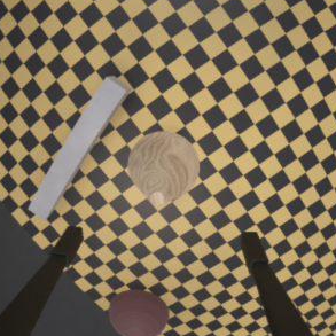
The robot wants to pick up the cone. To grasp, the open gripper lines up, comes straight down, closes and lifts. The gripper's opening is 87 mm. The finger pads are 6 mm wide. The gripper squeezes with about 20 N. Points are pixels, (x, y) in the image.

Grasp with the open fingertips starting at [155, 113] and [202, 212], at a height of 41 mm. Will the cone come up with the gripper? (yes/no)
no
